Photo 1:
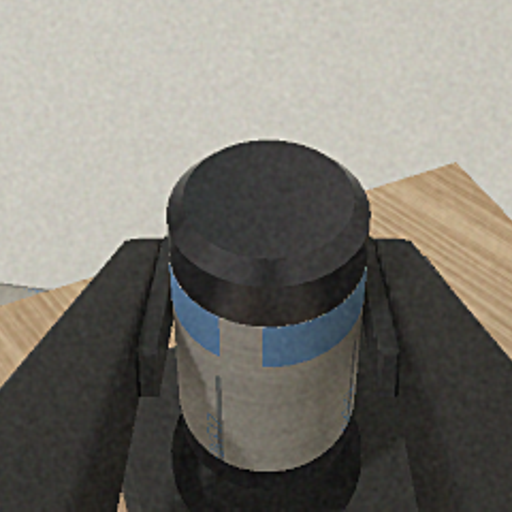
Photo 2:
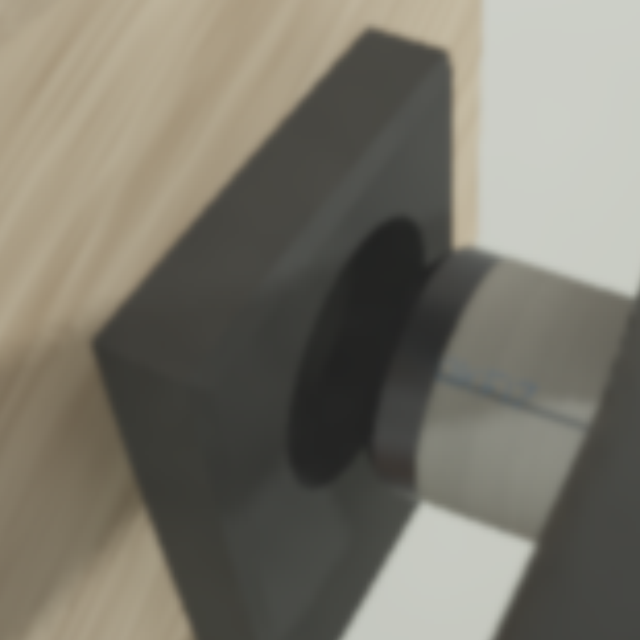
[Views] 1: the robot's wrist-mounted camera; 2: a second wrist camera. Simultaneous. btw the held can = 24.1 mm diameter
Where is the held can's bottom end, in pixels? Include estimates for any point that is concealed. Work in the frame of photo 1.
(266, 411)

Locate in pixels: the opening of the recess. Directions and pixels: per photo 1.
(266, 444)

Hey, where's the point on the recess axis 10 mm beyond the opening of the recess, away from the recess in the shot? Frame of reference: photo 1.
(266, 401)

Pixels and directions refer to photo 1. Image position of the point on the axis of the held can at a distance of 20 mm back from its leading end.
(267, 314)

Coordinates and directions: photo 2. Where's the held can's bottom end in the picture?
(411, 359)

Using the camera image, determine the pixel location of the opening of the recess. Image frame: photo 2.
(361, 354)

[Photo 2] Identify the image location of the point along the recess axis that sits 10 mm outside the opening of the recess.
(460, 390)

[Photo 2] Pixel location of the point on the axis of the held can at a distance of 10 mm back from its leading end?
(512, 395)

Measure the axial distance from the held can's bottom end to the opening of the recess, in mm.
4.2

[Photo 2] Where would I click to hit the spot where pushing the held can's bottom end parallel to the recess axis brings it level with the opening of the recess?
(372, 344)

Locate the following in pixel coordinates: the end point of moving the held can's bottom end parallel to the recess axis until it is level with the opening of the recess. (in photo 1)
(266, 429)

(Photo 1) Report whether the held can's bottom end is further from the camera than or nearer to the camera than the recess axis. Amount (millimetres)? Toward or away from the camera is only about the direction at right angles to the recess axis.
2.3 mm further

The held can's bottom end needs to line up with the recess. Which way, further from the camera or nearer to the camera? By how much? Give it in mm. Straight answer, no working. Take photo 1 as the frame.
2.3 mm nearer

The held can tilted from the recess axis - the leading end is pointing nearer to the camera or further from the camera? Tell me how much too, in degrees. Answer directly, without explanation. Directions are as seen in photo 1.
1 degree nearer

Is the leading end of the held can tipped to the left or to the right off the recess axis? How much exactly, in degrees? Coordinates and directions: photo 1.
0 degrees
